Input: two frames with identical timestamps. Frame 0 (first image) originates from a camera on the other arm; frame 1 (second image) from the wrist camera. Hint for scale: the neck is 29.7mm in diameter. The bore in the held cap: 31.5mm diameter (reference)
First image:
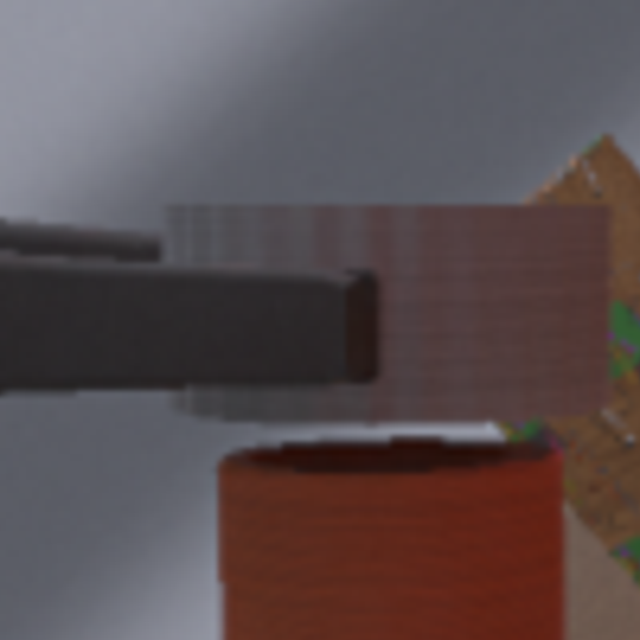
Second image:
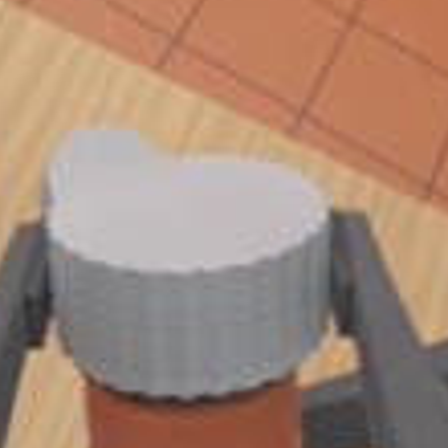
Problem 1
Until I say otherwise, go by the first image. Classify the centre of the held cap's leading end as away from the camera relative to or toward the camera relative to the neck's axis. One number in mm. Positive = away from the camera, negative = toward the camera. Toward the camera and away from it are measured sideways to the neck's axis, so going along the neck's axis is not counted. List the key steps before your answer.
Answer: The first image: leading end at (389, 404), neck at (390, 453)
The second image: leading end at (193, 320), neck at (190, 350)
Let g be the gap along the axis, d the offset away from the first image's camera, and s the offset to the right in the first image
s ≈ 0.0 mm
In the first image it looks 4.2 mm out along the axis: 0.99 g + 0.11 d = 4.2
In the second image it looks 0.7 mm across the axis (right is positive): -0.89 d - 0.45 s = 0.7
Solving: g = 4.3 mm, d = -0.8 mm
So: -0.8
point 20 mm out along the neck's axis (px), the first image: (385, 217)
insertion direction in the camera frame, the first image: [0.02, 0.99, 0.11]
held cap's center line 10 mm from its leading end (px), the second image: (190, 253)
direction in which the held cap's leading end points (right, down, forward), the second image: [0.03, 0.96, 0.27]
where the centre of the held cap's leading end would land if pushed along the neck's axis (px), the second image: (195, 348)
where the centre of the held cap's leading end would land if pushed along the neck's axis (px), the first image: (390, 454)
